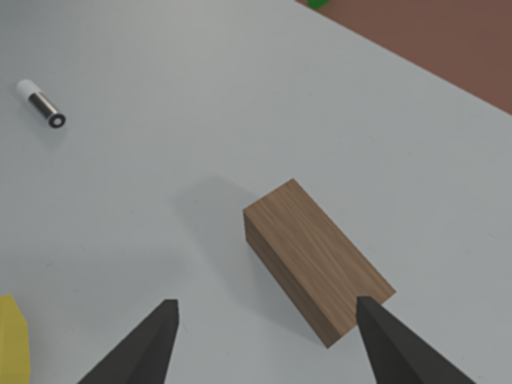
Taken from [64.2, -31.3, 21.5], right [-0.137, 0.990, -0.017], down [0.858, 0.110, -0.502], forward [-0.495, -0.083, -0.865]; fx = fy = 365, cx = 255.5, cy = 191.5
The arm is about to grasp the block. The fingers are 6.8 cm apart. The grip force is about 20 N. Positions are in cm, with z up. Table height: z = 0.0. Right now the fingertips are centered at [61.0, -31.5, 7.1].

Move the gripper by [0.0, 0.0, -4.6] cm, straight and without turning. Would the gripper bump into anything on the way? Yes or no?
Yes

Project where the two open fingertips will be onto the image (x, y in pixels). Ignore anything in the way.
[197, 330] and [335, 328]

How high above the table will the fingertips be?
2.5 cm

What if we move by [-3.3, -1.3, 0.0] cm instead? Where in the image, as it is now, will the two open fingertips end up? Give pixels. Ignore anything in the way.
[168, 227] and [326, 225]

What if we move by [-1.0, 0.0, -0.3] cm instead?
[186, 286] and [354, 283]

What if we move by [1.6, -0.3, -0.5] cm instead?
[164, 354] and [345, 352]

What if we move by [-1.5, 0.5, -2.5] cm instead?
[208, 289] and [355, 287]

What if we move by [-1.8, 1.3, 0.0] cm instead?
[219, 268] and [387, 266]

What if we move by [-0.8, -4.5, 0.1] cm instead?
[74, 273] and [242, 270]

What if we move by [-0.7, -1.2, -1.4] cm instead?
[161, 297] and [320, 294]

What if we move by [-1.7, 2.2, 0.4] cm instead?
[242, 270] and [416, 267]
